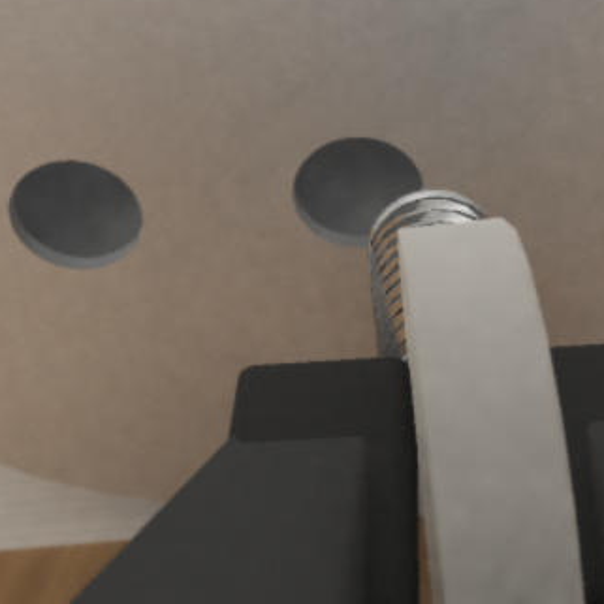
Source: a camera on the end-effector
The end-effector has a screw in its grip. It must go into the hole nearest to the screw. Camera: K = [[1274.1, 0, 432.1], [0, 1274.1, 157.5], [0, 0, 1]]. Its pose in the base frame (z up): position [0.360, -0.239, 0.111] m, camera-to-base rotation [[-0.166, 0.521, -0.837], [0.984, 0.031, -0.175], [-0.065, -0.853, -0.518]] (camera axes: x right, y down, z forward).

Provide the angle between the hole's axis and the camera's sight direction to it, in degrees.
33
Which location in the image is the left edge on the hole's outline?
(292,196)
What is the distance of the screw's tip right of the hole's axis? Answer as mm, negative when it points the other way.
5.6
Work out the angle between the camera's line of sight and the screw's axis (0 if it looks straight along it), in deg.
35
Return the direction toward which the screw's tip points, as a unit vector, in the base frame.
[-0.96, -0.27, -0.01]
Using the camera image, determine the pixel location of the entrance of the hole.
(358,193)
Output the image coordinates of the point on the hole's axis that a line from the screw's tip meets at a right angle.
(358,260)
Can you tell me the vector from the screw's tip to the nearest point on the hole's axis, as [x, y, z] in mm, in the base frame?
[1.2, -5.6, -1.3]
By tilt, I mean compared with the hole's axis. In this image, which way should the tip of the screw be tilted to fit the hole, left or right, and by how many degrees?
Right, 3 degrees
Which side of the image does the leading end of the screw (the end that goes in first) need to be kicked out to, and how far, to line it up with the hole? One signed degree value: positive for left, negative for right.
-3°
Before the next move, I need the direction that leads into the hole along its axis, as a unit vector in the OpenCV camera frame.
[-0.05, -0.52, 0.86]
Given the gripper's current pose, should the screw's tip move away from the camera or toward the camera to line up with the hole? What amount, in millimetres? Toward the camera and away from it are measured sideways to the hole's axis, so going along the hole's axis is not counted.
1.5 mm away
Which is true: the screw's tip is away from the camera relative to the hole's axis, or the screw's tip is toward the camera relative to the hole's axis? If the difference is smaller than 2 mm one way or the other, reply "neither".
neither
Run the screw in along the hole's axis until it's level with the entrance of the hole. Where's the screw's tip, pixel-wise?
(425,175)
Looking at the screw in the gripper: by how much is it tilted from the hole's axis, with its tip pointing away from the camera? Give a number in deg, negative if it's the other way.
1
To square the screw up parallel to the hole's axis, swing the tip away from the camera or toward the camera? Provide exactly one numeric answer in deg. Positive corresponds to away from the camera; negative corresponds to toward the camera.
-1
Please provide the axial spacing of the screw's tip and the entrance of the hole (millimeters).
9.6
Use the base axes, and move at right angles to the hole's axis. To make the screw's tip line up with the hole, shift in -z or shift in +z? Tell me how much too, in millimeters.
1.3 mm -z
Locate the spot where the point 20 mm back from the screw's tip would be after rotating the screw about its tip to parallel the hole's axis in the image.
(445,422)
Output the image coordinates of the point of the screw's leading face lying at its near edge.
(429,188)
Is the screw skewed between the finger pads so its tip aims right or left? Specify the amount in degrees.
5° left
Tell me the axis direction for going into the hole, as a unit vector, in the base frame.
[-0.98, -0.21, 0.00]
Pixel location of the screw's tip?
(430,241)
